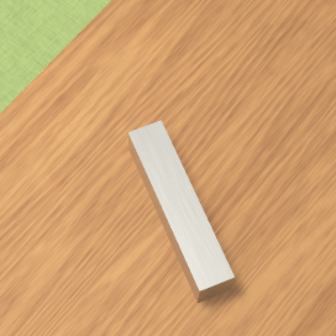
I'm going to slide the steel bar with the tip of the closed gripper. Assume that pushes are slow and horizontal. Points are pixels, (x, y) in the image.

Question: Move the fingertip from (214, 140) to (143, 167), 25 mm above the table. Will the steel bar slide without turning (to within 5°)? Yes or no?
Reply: No
